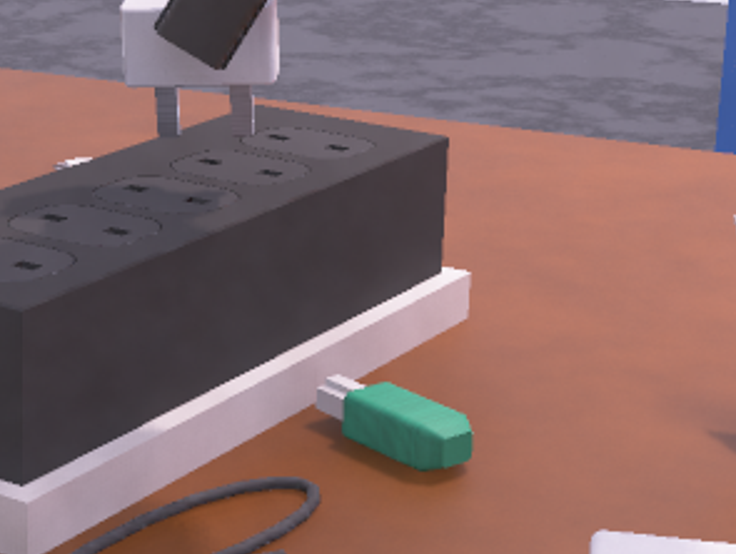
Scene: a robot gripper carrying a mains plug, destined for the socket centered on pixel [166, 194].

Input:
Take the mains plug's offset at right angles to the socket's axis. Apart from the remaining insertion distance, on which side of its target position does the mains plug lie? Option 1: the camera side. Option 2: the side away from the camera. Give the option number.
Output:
2
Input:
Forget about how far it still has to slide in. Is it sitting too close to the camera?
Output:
No
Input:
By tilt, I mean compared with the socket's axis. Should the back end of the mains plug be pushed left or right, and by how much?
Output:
Right, 4.5°
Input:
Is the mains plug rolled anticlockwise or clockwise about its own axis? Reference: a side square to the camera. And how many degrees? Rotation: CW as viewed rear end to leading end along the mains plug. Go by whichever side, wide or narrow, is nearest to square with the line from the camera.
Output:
Clockwise, 7.2°
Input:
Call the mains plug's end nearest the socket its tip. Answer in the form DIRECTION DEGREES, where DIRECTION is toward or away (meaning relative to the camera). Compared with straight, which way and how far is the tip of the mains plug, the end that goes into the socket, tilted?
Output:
away 3.4
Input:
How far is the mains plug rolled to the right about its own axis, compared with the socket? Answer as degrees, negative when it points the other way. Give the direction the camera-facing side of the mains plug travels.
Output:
27.4
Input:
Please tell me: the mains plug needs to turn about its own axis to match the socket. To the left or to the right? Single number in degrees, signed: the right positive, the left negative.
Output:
-27.4
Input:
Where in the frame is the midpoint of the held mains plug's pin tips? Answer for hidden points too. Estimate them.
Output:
x=206, y=135
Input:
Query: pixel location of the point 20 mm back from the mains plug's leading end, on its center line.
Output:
x=202, y=70
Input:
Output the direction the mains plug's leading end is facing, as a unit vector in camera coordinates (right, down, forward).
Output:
[0.07, 0.94, 0.34]
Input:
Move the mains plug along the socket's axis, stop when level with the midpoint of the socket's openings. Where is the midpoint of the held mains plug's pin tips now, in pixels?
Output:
x=205, y=184
